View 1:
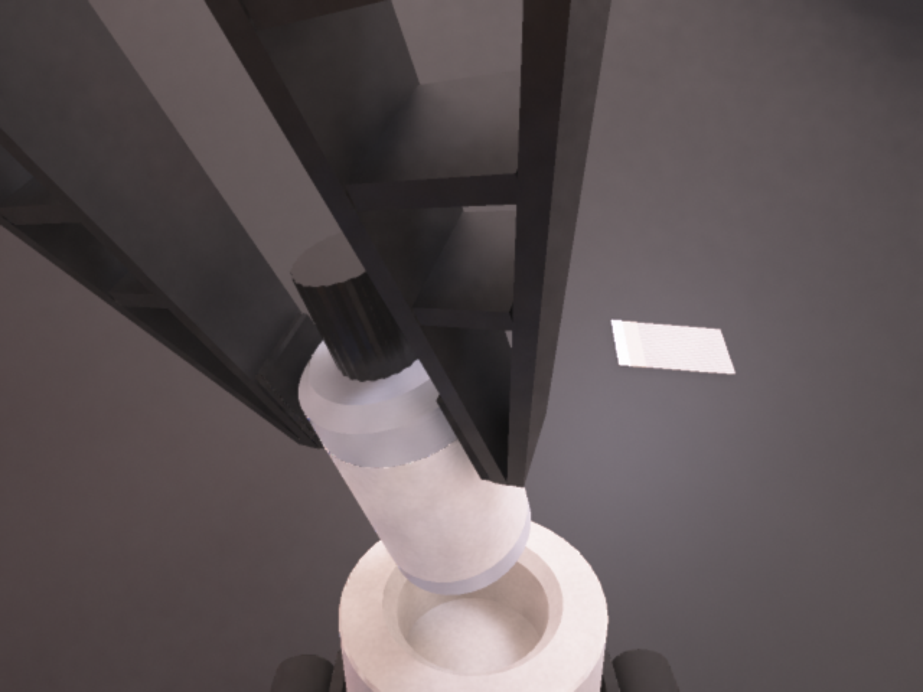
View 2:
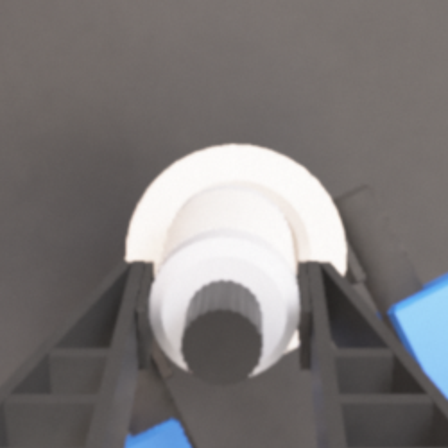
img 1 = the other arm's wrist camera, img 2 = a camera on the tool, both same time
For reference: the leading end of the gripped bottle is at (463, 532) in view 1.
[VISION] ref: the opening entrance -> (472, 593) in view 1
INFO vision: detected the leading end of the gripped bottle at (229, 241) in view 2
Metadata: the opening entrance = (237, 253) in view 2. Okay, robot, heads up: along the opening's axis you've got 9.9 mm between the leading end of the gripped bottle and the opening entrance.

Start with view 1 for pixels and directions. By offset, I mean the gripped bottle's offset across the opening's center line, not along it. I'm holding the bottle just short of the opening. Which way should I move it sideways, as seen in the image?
Right.
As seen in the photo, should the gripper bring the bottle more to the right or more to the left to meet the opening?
It should bring it more to the right.
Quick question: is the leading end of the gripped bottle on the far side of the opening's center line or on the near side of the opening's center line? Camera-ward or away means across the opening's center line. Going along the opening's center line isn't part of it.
far side
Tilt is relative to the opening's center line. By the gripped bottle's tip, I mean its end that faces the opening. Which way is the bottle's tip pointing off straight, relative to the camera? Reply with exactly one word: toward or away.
away
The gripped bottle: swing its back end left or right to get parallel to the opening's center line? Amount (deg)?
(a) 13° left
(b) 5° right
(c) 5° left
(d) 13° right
d
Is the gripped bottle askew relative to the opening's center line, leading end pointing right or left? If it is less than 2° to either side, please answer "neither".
right
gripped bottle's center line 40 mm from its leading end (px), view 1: (372, 324)
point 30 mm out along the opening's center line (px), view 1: (471, 421)
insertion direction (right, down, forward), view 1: [0.01, 0.93, 0.38]
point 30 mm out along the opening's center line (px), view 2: (252, 240)
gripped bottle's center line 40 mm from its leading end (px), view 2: (223, 323)
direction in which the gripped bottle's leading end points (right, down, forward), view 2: [0.00, -0.25, 0.97]
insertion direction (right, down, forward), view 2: [-0.09, 0.11, 0.99]
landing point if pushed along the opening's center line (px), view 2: (225, 246)
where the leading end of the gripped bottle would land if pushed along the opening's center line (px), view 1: (463, 583)
